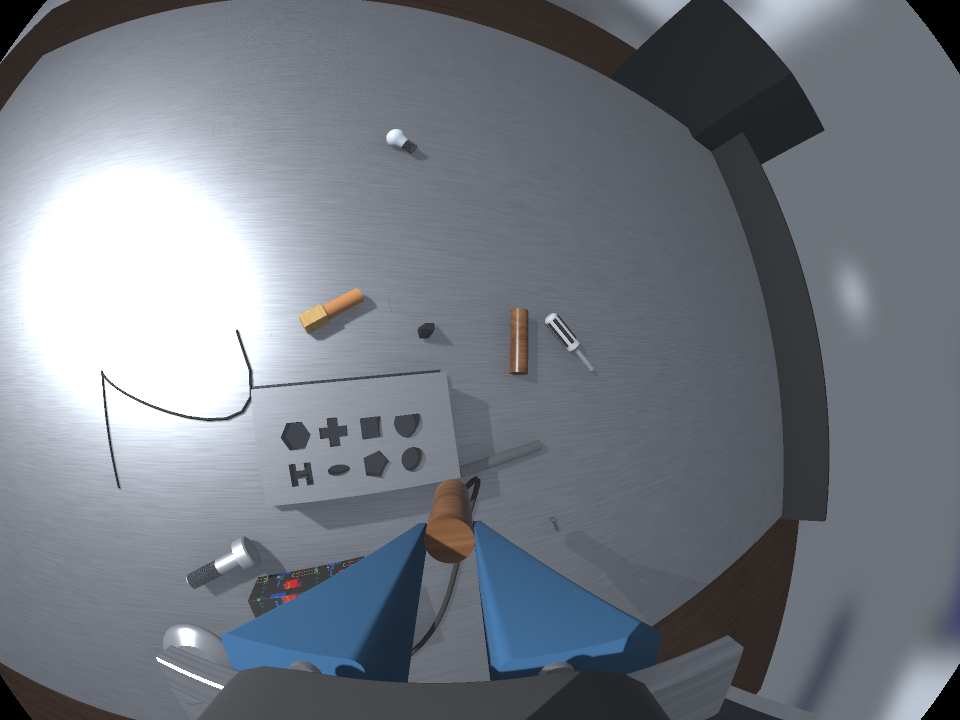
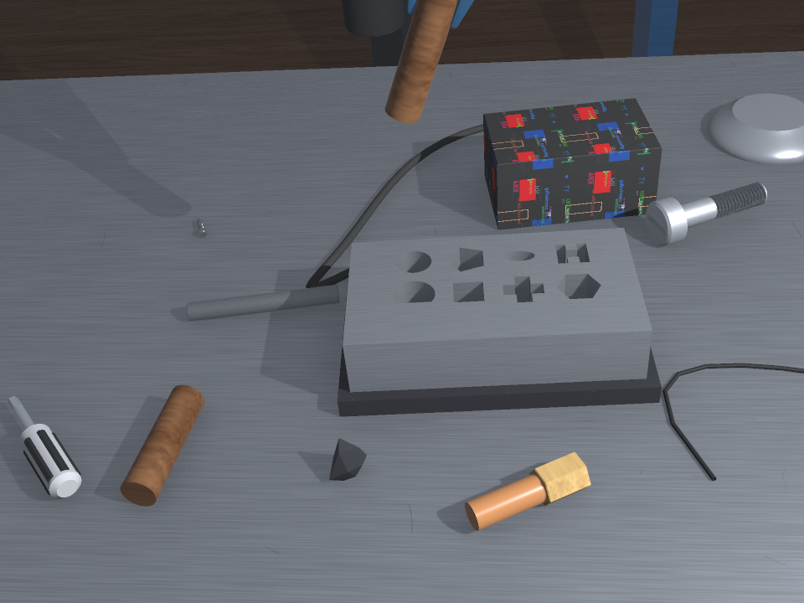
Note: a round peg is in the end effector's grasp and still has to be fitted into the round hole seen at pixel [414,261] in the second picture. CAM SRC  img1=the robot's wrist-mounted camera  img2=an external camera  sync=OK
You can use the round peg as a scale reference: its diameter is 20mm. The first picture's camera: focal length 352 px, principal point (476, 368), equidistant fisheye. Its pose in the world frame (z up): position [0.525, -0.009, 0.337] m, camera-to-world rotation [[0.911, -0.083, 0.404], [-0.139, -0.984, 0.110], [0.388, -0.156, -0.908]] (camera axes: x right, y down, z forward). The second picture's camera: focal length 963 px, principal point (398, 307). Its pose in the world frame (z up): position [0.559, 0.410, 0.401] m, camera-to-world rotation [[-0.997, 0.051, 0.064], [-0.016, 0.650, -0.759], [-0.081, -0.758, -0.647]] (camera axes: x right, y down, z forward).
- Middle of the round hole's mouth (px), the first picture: (413, 459)
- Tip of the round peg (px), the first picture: (452, 495)
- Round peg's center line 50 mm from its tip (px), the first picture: (450, 523)
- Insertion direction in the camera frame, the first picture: [-0.39, 0.16, 0.91]
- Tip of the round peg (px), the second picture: (402, 113)
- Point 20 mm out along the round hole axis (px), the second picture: (411, 234)
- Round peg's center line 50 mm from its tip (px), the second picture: (428, 29)
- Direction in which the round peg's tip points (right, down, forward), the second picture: [-0.27, 0.74, 0.61]
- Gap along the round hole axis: 92.3 mm
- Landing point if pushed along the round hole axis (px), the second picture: (414, 248)
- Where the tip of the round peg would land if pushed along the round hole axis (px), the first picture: (416, 475)
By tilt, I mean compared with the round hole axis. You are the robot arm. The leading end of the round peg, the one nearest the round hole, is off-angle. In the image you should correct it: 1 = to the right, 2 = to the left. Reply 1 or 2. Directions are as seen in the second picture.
1
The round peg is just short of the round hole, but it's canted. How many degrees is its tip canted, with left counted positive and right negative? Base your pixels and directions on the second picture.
+20°
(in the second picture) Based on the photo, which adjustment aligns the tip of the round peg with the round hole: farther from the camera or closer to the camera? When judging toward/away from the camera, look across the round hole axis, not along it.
Closer
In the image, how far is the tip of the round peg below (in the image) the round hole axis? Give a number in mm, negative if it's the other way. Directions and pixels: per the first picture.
13.4
